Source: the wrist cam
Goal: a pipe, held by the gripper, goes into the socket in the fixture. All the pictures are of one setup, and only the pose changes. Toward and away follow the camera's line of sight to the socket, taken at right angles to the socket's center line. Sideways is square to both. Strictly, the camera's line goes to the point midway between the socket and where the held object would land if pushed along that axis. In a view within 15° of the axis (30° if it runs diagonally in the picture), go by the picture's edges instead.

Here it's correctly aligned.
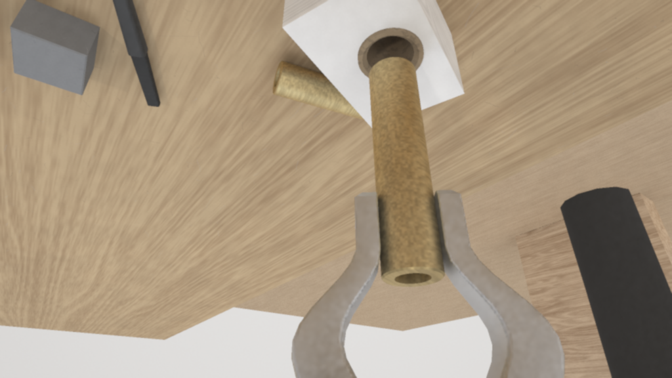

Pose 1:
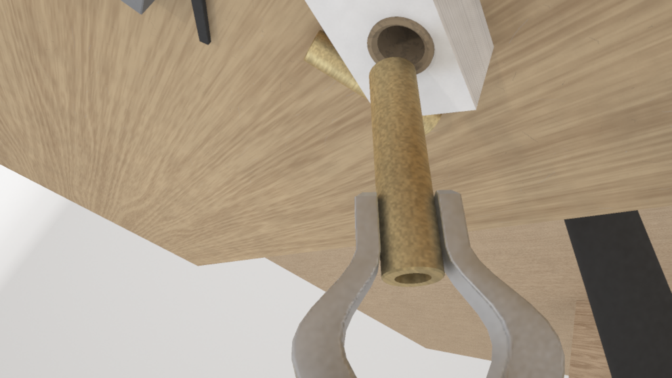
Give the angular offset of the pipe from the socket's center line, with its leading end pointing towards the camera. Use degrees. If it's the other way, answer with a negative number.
-6

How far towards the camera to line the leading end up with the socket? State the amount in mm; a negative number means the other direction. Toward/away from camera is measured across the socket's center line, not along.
5.4
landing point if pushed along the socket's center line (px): (398, 61)

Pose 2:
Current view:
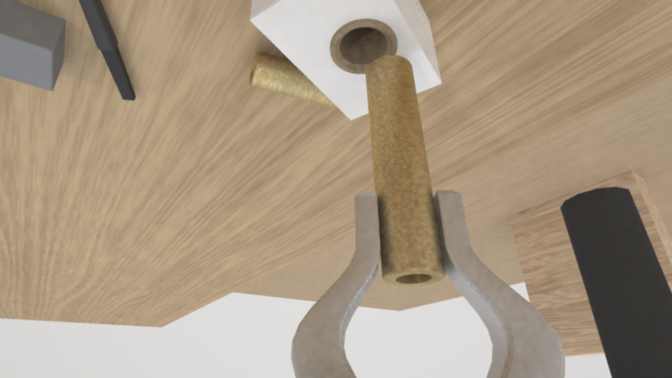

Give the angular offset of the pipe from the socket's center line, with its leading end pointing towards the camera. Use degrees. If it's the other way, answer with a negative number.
-1

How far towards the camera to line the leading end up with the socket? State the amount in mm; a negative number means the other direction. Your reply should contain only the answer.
4.1
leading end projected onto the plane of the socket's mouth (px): (386, 55)

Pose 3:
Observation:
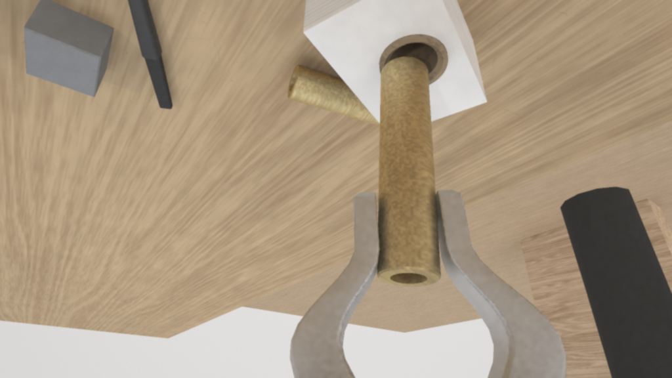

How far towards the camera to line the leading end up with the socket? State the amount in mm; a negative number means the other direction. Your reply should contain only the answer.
1.0
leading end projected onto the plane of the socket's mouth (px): (403, 69)

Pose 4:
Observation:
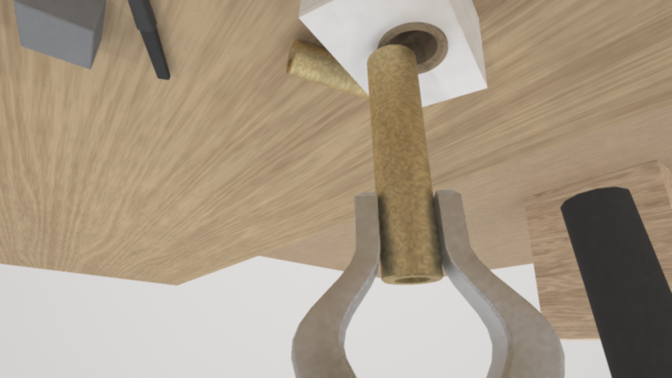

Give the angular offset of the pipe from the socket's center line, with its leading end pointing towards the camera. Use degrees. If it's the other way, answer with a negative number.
1
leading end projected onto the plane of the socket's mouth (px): (391, 52)

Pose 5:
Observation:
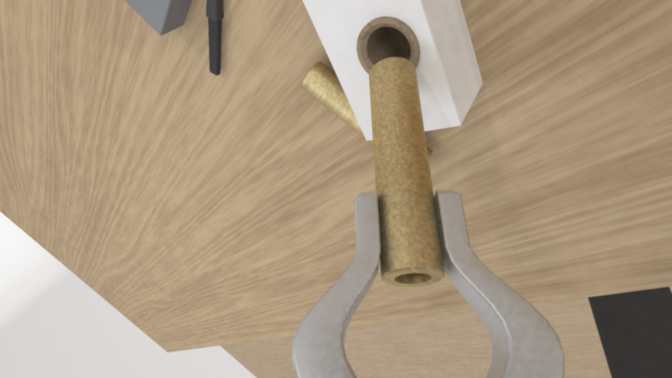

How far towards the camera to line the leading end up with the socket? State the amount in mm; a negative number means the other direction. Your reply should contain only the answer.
1.2
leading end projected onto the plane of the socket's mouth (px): (398, 68)

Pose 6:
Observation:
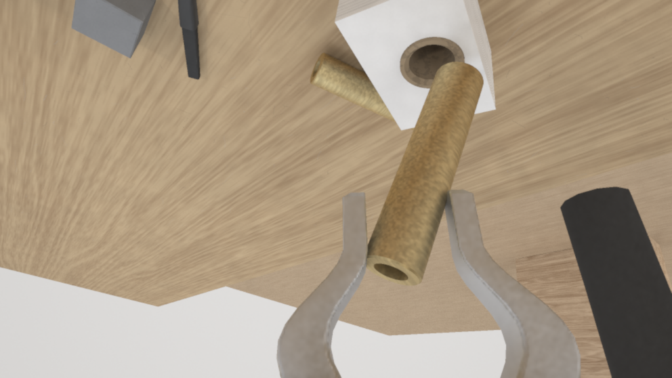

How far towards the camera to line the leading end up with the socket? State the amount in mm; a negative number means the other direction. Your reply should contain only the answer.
-5.0
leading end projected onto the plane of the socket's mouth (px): (458, 53)

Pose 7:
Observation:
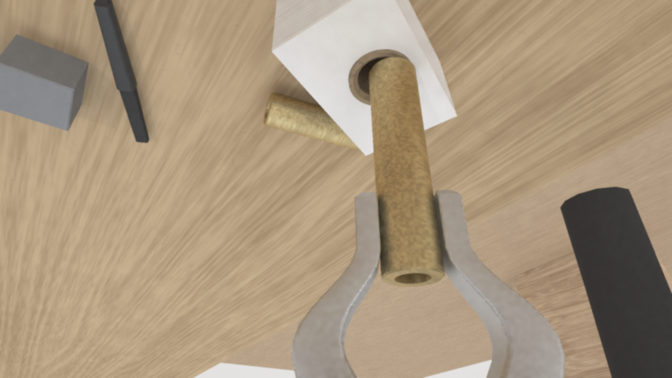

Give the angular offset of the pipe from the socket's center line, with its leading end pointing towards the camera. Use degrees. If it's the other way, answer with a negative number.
6

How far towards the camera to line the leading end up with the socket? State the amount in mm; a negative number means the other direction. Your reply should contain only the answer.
-2.4
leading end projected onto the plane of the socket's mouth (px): (391, 73)
